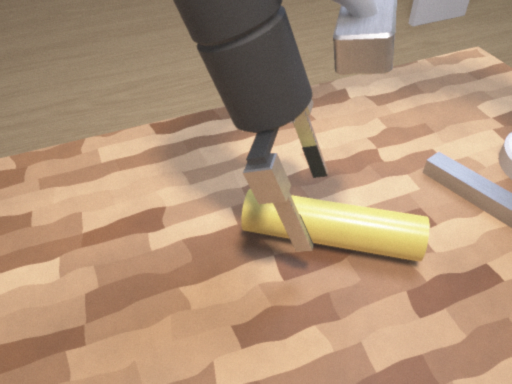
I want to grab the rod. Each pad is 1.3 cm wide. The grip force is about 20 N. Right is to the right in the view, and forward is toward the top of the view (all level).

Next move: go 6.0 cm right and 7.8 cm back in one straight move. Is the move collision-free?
No.
